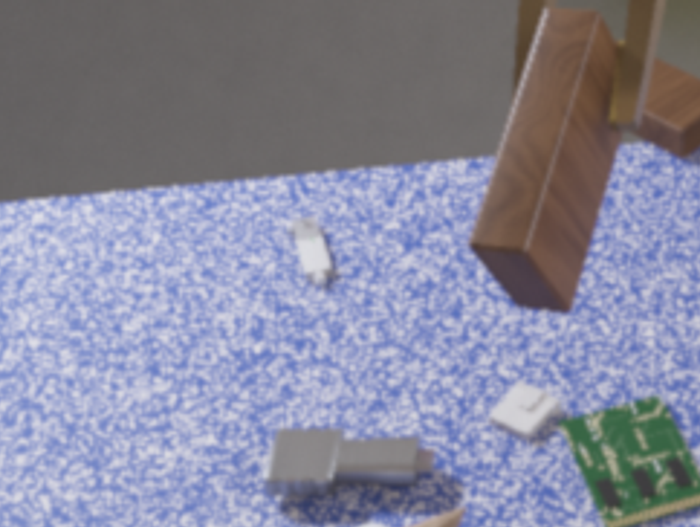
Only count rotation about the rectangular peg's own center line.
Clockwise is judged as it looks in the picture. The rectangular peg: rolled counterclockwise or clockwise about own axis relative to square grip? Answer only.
counterclockwise
